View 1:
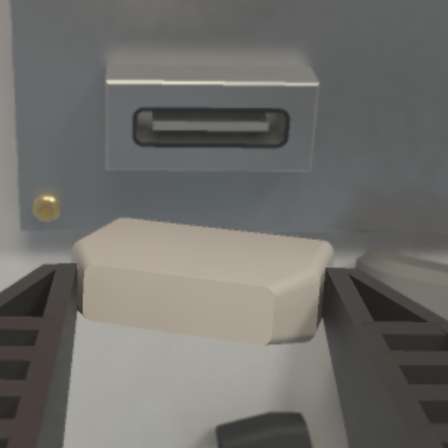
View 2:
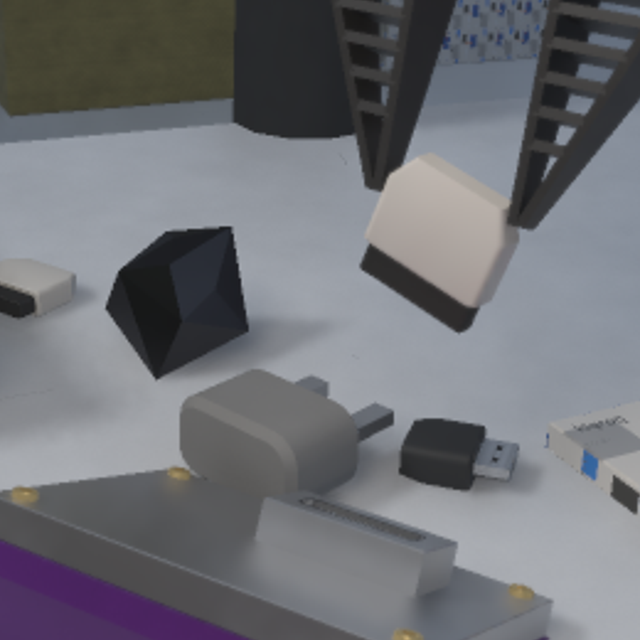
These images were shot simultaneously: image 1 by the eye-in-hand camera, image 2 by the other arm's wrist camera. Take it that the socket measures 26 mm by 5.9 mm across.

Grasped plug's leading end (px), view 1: (230, 249)
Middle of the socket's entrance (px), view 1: (211, 127)
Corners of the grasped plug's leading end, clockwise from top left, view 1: (138, 218), (330, 240), (327, 282), (136, 258)
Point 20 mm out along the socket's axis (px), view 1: (221, 175)
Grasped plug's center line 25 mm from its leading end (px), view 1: (181, 299)
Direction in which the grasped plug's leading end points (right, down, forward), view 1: [0.26, -0.13, 0.96]
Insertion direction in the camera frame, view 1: [-0.05, -0.41, 0.91]
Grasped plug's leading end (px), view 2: (414, 297)
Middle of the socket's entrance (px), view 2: (361, 519)
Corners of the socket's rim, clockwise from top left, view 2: (299, 501), (313, 499), (423, 536), (411, 540)
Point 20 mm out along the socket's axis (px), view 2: (382, 424)
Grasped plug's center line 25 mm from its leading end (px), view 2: (461, 189)
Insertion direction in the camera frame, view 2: [-0.22, 0.97, 0.10]
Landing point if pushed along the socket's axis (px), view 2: (362, 521)
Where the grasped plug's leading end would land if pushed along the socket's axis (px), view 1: (204, 118)

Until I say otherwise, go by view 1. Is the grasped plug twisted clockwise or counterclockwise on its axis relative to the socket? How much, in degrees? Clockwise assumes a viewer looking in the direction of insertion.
0 degrees

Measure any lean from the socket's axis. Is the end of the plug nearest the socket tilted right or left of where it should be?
right

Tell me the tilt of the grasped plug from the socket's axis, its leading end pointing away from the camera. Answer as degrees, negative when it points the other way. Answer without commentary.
+20

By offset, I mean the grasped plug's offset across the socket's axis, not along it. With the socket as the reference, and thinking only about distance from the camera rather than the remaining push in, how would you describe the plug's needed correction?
Further from the camera

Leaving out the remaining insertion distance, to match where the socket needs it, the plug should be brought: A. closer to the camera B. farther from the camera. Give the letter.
B

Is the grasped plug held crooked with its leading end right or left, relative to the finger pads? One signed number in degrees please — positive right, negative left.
+17
